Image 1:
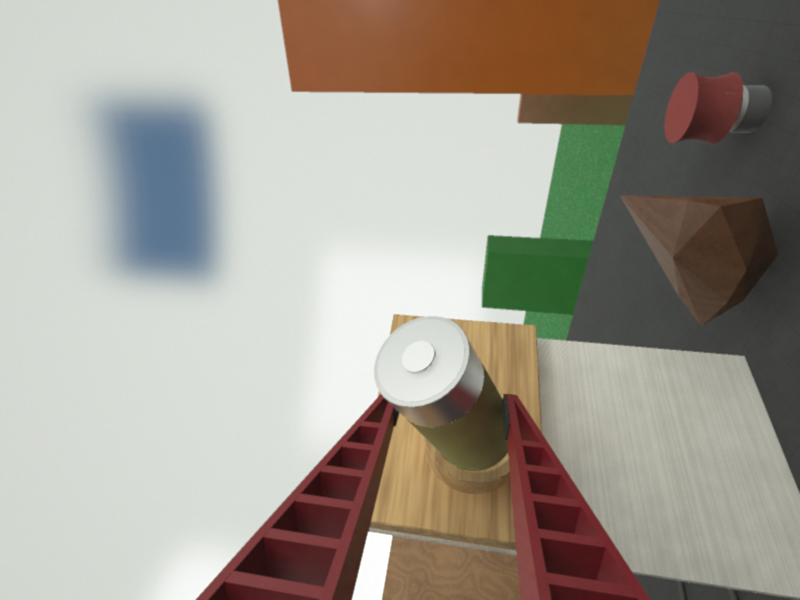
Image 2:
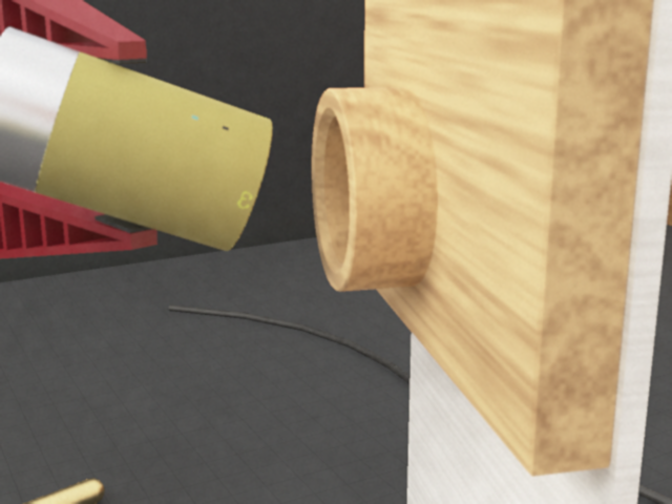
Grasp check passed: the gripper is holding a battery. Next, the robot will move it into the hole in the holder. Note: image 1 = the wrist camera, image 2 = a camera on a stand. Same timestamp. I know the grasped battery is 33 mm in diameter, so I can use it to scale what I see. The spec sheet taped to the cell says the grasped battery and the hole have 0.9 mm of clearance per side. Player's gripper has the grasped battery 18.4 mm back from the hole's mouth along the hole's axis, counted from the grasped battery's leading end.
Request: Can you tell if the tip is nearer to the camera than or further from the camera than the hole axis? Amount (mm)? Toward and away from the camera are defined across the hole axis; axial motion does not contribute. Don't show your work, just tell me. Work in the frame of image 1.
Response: 7.9 mm nearer

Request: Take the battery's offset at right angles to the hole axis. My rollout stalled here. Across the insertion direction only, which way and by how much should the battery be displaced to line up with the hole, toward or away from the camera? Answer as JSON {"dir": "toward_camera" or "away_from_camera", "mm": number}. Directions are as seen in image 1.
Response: {"dir": "away_from_camera", "mm": 7.9}

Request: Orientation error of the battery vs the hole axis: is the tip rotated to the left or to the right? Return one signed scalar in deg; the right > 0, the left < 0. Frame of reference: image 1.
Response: +20.6

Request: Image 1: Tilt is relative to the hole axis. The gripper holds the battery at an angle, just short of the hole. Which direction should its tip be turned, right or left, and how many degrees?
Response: Left, 20.6 degrees
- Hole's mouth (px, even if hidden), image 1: (473, 429)
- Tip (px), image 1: (475, 430)
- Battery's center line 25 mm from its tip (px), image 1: (455, 405)
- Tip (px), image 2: (248, 185)
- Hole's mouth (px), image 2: (330, 191)
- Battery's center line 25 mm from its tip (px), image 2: (146, 151)
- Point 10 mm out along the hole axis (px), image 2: (288, 193)
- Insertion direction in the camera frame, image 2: [0.98, -0.06, 0.21]
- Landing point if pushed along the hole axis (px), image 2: (323, 182)
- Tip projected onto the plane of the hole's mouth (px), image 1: (472, 446)
